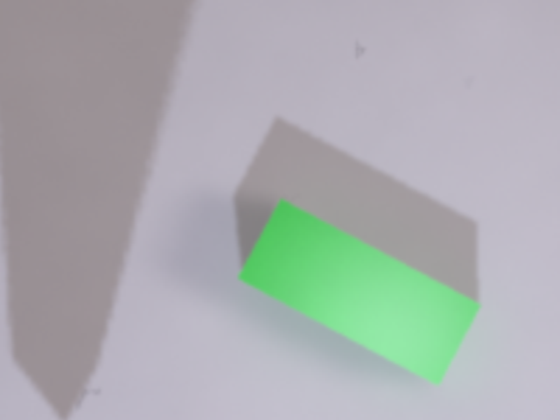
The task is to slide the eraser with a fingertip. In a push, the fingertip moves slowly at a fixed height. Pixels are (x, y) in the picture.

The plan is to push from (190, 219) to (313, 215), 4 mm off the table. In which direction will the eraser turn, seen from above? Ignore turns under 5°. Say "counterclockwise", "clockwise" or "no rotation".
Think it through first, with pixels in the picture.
In the picture, it goes mostly right.
The center of mass is at (360, 292).
The push's line passes above the center of mass.
Pushing right, above the center of mass, turns it clockwise.
Answer: clockwise
